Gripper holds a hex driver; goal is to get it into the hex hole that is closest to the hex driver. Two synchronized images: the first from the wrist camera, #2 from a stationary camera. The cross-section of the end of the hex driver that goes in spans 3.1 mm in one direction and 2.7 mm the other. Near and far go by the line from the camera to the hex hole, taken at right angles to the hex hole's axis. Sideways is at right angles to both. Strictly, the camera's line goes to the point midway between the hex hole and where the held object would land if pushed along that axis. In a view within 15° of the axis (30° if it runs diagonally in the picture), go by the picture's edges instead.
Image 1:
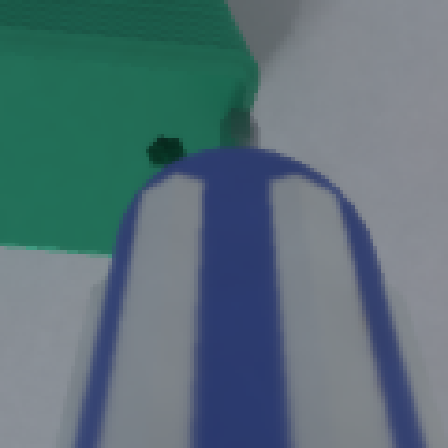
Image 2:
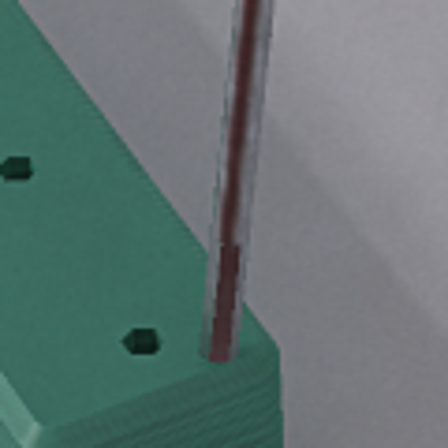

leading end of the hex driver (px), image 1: [239, 124]
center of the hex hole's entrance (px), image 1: [165, 152]
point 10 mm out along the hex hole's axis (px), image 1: [195, 229]
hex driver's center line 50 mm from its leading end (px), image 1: [246, 348]
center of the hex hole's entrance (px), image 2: [143, 341]
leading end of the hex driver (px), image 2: [217, 358]
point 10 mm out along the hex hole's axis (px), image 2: [136, 249]
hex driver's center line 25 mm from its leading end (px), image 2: [249, 53]
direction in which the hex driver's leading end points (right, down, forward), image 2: [-0.12, 0.94, 0.32]
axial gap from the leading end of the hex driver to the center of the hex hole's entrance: 0.7 mm
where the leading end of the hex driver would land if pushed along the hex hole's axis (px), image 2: [217, 365]
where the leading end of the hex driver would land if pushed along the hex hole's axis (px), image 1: [237, 119]
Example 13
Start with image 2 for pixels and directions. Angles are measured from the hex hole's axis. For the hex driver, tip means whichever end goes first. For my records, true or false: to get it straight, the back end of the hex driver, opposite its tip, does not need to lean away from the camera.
True
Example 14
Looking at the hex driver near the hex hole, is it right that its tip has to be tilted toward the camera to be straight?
No
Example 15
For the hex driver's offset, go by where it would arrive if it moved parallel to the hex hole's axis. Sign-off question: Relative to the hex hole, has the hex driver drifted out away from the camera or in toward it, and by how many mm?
In toward the camera, 3.2 mm
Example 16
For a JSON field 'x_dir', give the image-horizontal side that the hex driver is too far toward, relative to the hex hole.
right
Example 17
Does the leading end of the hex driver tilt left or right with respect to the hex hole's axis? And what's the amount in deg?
left, 9°
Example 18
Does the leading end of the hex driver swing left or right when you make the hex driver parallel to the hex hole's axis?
right
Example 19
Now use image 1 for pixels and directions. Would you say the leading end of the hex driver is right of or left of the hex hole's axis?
right
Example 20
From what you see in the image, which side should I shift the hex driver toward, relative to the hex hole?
The left
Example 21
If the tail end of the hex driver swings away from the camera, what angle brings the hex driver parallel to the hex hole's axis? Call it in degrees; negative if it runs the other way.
26
